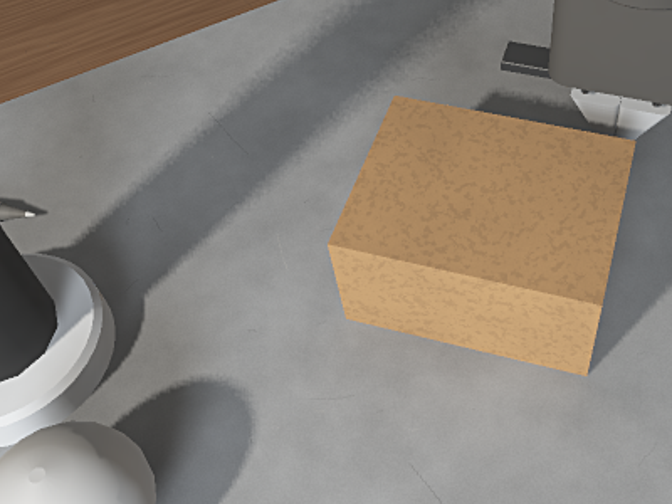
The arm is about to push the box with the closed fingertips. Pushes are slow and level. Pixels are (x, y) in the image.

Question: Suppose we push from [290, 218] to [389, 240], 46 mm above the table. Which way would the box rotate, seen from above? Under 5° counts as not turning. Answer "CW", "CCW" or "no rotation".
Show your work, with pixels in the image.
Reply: In the image, it goes mostly right.
The center of mass is at [487, 231]. Projected to the push's height, it's at [488, 212].
The push's line passes below the center of mass.
Pushing right, below the center of mass, turns it counterclockwise.
Answer: CCW
